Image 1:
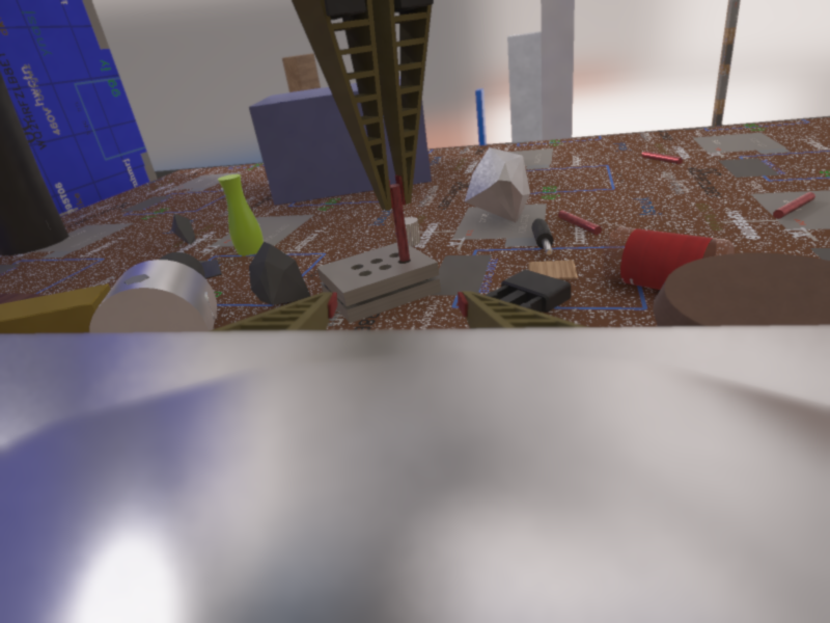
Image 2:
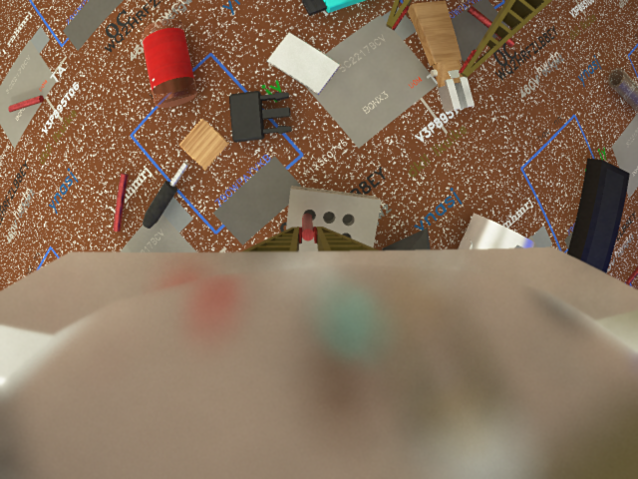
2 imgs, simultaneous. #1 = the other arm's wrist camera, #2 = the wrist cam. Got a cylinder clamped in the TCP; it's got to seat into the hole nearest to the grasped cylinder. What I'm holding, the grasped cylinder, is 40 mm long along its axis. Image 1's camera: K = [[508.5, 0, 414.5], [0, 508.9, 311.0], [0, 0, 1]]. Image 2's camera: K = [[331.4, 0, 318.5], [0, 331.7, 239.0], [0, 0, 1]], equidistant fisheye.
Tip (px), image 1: (404, 259)
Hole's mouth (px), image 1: (404, 261)
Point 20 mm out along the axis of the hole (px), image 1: (399, 225)
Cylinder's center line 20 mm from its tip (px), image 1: (399, 224)
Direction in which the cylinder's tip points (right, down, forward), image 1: [0.12, 0.88, 0.47]
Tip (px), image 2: (307, 218)
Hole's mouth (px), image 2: (309, 215)
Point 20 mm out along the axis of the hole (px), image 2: (310, 222)
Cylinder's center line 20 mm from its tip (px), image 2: (307, 225)
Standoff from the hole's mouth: 0.2 mm
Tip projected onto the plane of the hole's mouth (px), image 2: (307, 217)
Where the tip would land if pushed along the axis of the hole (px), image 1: (404, 259)
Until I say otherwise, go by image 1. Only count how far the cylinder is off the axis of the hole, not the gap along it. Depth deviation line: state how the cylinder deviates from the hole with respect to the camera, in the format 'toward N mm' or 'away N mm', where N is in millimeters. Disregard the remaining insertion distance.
away 2.1 mm
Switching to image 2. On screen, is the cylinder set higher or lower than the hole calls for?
lower
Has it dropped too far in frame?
Yes
